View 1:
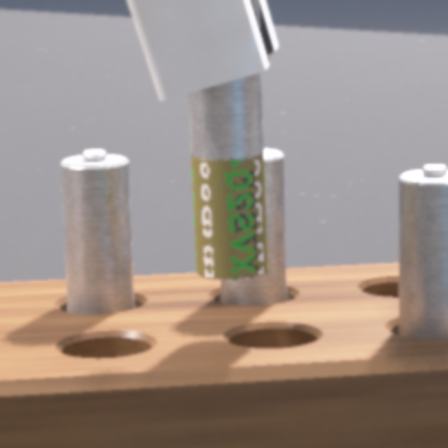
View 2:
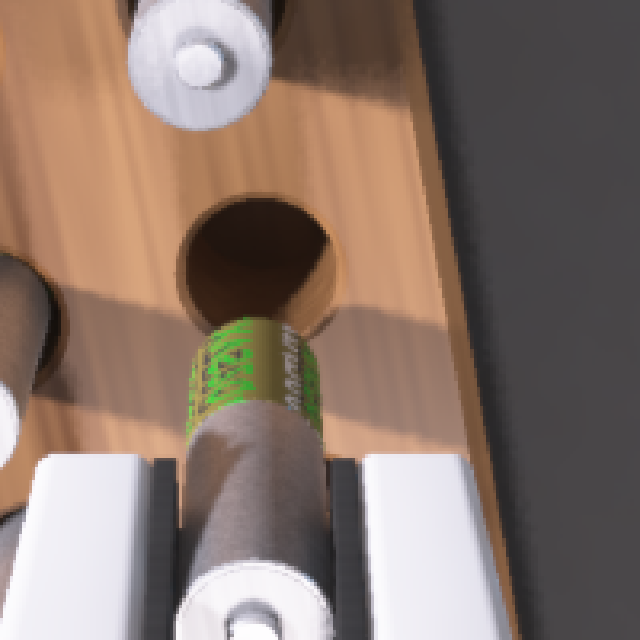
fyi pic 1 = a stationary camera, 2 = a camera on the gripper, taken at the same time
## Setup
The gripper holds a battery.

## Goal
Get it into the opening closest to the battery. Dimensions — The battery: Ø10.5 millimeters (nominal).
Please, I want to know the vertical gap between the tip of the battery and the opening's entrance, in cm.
0.92 cm

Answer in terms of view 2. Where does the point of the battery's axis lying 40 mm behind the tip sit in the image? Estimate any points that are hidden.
(254, 606)

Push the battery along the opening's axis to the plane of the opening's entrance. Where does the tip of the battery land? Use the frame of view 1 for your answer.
(234, 334)

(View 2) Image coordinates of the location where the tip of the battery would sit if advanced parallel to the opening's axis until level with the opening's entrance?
(255, 337)

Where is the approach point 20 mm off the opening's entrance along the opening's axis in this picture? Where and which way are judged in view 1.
(270, 200)

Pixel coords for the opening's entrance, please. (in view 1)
(272, 334)

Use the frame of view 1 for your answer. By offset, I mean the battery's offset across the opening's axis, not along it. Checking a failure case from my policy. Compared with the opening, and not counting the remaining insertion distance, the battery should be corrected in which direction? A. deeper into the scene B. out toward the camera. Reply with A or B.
B

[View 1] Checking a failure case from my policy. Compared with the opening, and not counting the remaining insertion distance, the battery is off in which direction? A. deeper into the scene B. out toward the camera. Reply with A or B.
A

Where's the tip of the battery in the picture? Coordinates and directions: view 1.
(232, 272)

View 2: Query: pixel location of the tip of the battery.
(255, 376)

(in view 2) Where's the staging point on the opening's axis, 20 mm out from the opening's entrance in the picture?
(262, 357)

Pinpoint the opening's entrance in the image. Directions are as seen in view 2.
(261, 274)

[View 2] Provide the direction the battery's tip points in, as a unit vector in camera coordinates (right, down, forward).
[0.00, -0.35, 0.94]

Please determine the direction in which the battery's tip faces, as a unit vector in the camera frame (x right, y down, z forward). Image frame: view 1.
[0.03, 0.97, 0.24]

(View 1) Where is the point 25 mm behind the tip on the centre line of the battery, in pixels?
(225, 101)

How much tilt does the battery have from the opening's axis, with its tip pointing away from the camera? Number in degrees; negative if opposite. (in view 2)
-1

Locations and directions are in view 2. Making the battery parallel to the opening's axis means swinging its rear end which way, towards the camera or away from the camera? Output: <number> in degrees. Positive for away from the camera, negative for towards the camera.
-1
